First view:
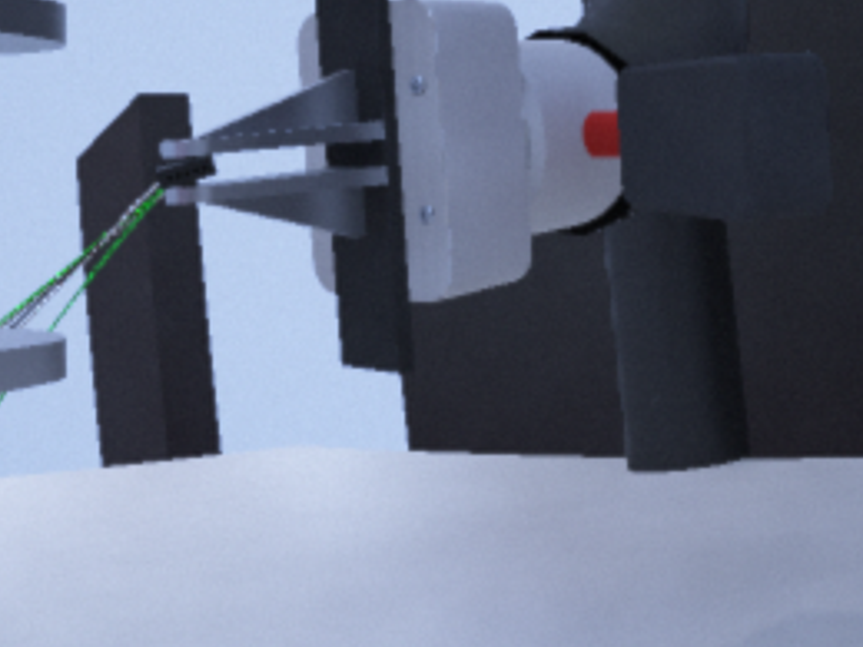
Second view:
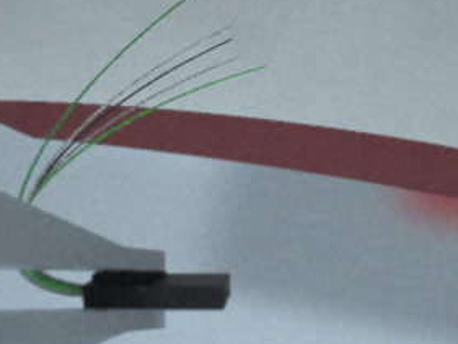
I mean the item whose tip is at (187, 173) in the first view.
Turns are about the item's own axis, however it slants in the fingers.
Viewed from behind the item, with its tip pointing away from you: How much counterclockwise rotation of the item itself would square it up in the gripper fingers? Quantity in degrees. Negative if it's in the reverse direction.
+12
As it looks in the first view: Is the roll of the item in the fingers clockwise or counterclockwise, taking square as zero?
counterclockwise
